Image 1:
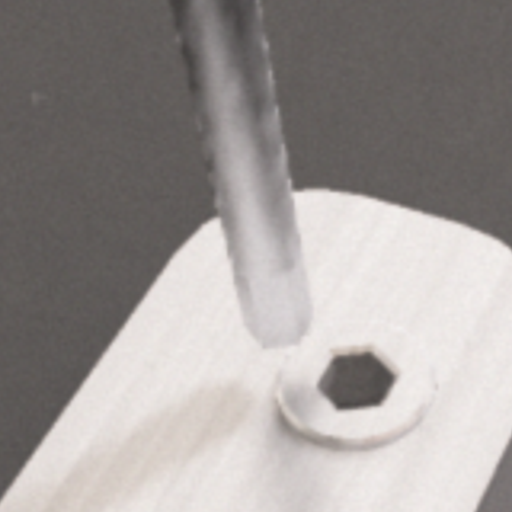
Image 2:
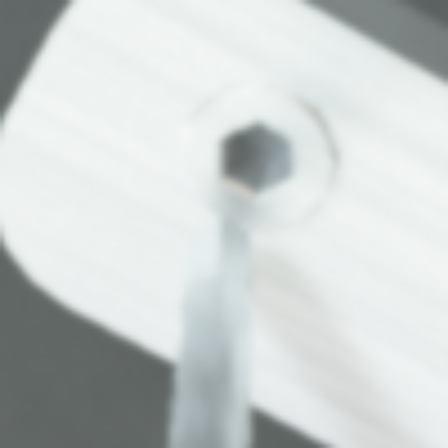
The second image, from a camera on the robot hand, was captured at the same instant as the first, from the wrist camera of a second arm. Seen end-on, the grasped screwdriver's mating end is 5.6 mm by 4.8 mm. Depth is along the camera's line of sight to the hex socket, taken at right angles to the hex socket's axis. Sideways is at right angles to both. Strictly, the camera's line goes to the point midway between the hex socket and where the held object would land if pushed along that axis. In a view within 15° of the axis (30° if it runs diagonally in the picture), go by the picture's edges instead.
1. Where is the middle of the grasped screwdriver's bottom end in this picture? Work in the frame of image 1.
(279, 324)
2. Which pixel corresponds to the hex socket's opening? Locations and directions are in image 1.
(355, 377)
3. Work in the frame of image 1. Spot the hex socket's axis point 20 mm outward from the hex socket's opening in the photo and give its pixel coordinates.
(341, 202)
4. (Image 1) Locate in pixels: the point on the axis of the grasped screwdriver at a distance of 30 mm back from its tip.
(229, 73)
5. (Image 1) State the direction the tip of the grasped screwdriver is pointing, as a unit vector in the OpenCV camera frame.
[0.03, 0.66, 0.75]
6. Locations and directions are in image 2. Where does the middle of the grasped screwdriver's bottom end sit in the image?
(222, 246)
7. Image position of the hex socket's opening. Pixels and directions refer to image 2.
(257, 161)
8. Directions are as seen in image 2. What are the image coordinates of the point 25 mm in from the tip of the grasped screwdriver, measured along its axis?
(211, 408)
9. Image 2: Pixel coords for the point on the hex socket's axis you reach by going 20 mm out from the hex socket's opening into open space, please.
(219, 266)
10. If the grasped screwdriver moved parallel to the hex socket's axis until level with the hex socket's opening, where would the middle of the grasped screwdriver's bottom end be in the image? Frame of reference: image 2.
(231, 222)
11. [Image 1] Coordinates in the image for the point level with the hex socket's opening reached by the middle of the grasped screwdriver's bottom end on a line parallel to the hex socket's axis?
(284, 363)
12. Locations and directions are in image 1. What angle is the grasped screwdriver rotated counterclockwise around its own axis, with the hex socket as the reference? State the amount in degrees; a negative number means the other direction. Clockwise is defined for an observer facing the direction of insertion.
0
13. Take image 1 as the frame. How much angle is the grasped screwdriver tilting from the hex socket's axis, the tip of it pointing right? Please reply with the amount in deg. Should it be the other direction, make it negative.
2
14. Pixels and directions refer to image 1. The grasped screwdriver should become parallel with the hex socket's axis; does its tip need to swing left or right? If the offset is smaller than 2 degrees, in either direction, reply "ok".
Left
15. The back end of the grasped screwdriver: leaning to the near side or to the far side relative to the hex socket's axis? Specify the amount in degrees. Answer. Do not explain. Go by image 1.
Near side, 7 degrees
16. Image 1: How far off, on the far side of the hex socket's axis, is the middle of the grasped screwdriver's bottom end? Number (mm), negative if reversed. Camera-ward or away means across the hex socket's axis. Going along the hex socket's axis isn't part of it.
2
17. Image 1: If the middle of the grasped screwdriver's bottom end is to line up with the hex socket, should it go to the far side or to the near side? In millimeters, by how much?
Near side, 2 mm
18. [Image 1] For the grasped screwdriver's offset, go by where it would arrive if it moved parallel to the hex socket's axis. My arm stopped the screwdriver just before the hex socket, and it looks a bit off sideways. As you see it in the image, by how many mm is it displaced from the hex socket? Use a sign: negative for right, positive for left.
+6 mm
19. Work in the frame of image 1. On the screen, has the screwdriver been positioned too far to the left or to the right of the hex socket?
It has been positioned too far to the left.
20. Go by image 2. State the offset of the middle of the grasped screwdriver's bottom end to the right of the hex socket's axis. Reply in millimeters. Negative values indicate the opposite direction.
0
